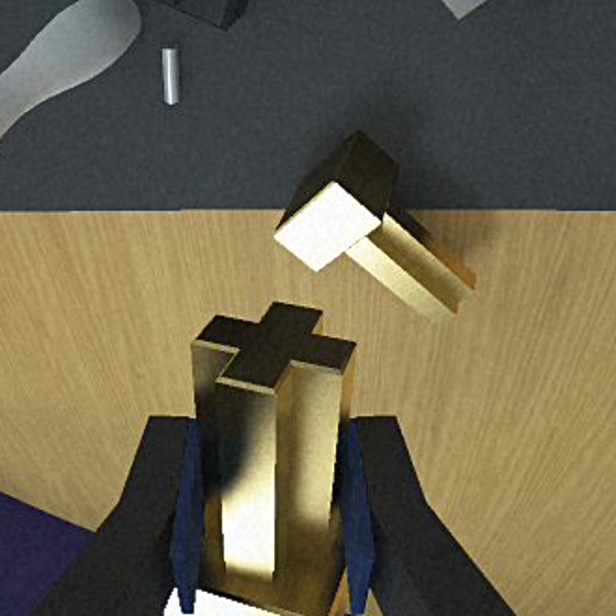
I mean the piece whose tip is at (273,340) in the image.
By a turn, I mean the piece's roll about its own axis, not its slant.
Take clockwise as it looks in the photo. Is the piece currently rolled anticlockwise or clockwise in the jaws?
clockwise
